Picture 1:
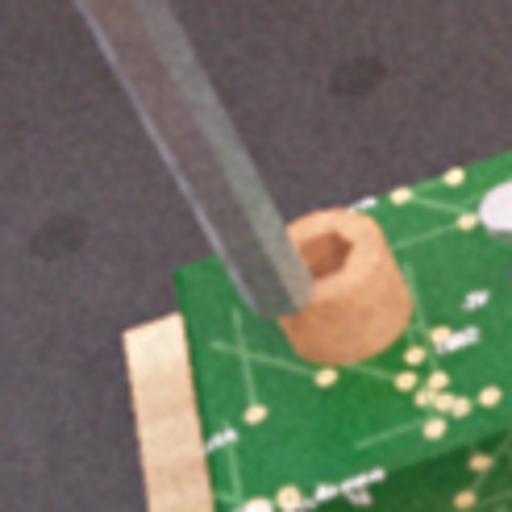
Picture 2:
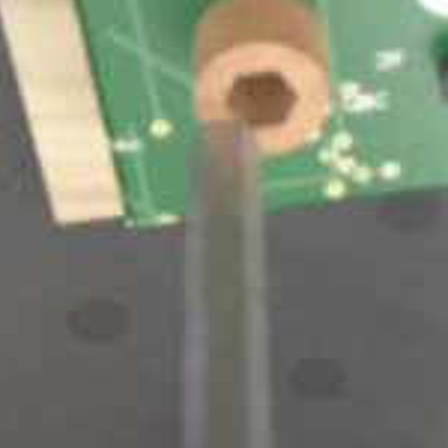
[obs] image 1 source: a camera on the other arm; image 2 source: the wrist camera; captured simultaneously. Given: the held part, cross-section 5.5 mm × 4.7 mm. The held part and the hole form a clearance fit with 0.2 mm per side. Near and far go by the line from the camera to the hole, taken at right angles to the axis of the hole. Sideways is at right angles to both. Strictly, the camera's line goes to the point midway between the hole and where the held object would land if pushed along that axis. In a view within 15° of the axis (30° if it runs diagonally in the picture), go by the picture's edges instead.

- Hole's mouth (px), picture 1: (319, 256)
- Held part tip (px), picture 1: (283, 298)
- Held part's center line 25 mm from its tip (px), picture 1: (155, 63)
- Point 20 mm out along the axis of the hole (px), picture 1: (225, 73)
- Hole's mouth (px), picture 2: (261, 100)
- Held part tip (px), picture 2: (223, 143)
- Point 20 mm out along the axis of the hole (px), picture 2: (268, 273)
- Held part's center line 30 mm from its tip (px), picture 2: (227, 421)
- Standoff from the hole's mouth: 0.2 mm
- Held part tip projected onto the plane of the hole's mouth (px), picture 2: (223, 142)
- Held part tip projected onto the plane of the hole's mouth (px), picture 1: (284, 299)
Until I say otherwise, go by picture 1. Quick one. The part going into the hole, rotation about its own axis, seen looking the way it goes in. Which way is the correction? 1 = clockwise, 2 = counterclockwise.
2
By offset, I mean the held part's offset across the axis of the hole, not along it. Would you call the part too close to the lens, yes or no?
Yes
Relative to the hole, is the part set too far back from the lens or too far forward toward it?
Too far forward toward the lens, 2.8 mm.
